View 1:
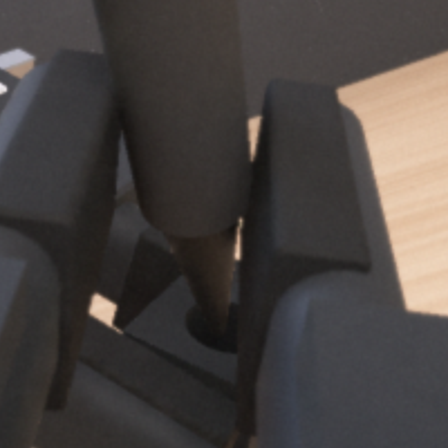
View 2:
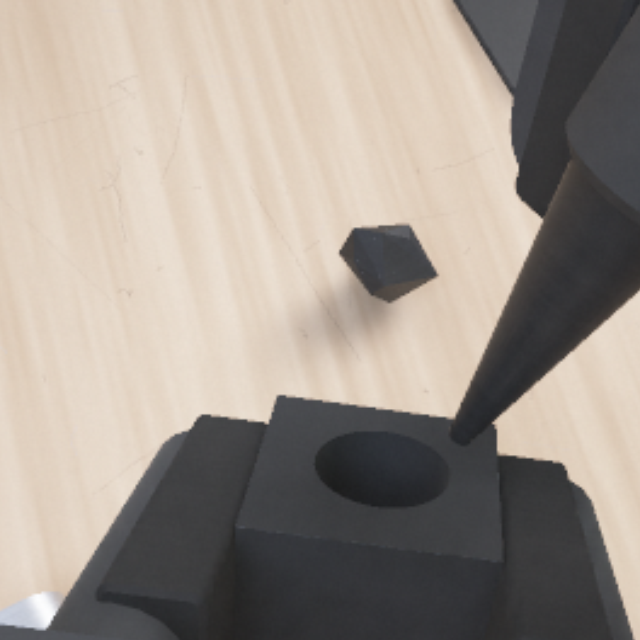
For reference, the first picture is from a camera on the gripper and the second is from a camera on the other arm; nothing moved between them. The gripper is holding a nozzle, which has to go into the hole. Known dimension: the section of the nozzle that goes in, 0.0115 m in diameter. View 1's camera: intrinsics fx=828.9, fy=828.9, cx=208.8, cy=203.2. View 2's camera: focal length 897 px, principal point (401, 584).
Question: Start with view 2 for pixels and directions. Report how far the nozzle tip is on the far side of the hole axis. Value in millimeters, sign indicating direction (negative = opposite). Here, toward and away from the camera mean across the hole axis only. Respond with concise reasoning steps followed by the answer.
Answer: View 2: tip at (458, 437), hole at (383, 467)
View 1: tip at (218, 331), hole at (225, 325)
Let g be the gap along the axis, d the offset away from view 2's camera, and s the offset to the right in view 2
s ≈ 6.8 mm
In view 2 it looks 3.8 mm out along the axis: 0.84 g + 0.55 d - 0.03 s = 3.8
In view 1 it looks -1.0 mm across the axis (right is positive): 0.94 d - 0.35 s = -1.0
Solving: g = 3.8 mm, d = 1.5 mm
=> +1.5

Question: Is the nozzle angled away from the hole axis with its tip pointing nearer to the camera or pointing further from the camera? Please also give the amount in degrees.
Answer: further, 7°

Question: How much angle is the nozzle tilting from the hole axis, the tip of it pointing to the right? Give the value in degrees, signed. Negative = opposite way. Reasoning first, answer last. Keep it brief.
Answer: Tip at (458, 437)
20 mm back along its center line: (582, 267)
If it were straight, that would be at (499, 226)
The difference has a component of 88.0 px to the right
At about 12.35 px/mm, that's 88.0 / 12.35 = 7.1 mm
Its back end leans asin(7.1 / 20) = 21° that way, so its tip points to the left
=> -21
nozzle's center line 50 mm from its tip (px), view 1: (173, 48)
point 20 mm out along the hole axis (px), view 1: (251, 218)
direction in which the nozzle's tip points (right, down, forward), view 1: [0.10, 0.71, 0.69]
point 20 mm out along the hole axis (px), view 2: (409, 265)
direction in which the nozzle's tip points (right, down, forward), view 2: [-0.45, 0.57, 0.68]
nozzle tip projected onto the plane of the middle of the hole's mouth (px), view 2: (452, 470)
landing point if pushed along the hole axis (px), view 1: (213, 350)
